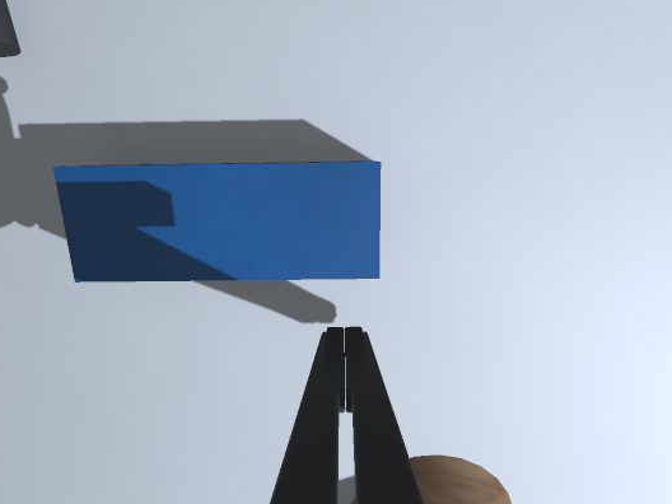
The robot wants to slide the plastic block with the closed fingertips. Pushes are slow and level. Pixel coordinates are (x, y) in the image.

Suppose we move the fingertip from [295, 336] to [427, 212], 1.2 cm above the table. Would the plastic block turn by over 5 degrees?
Yes
